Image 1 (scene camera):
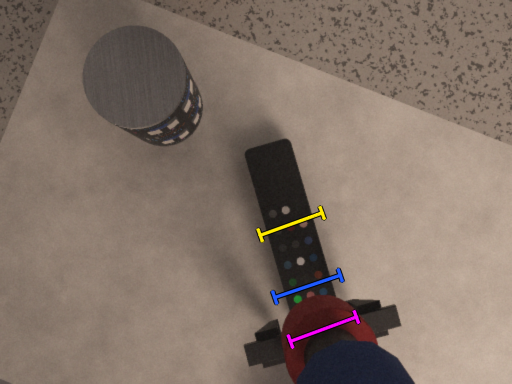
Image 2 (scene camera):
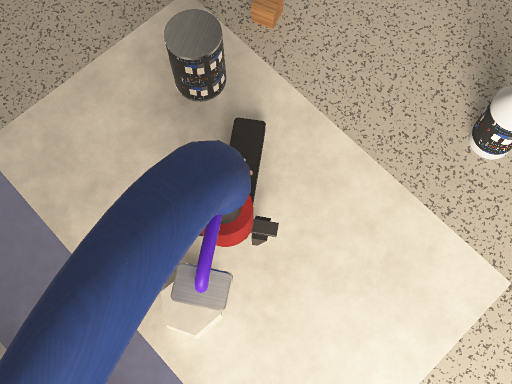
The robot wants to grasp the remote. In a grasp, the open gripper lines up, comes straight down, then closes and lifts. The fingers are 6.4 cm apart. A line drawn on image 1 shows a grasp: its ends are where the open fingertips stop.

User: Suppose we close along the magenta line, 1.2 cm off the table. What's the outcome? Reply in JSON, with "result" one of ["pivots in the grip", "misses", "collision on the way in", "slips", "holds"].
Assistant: {"result": "misses"}
